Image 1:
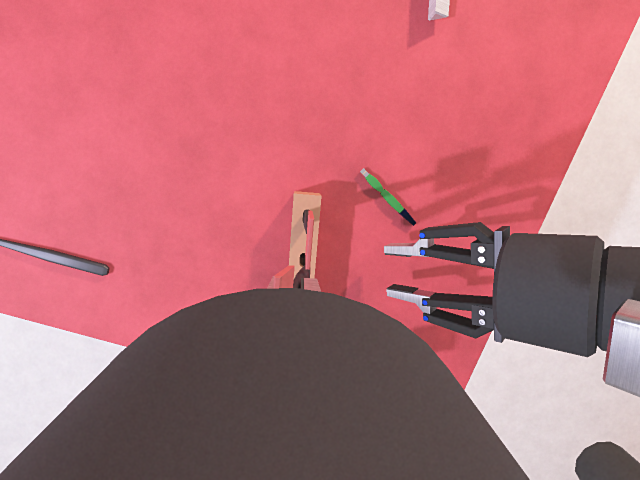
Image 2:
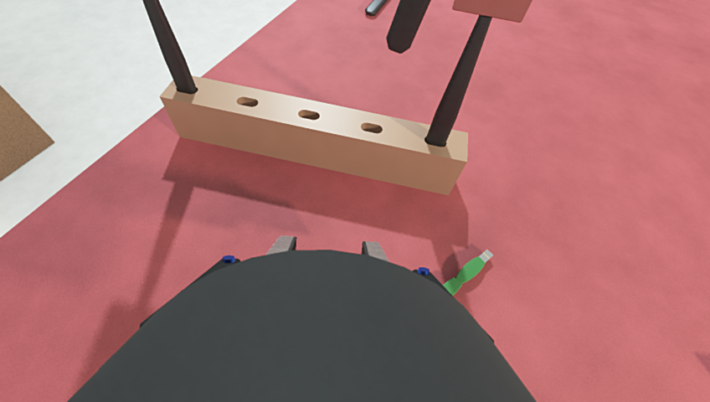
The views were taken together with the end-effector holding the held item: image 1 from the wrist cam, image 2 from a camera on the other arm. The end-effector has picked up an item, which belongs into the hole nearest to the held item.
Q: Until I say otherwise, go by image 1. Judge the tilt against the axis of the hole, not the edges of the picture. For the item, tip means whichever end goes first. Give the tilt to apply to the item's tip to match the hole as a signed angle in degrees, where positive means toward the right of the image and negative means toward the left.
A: -4°
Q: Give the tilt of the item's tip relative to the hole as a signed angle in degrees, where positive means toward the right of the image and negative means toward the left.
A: +4°
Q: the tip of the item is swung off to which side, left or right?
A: right
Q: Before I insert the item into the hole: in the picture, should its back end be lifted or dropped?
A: Dropped
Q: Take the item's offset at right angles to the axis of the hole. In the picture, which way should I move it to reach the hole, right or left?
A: left
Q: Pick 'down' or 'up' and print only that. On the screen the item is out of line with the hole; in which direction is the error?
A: up
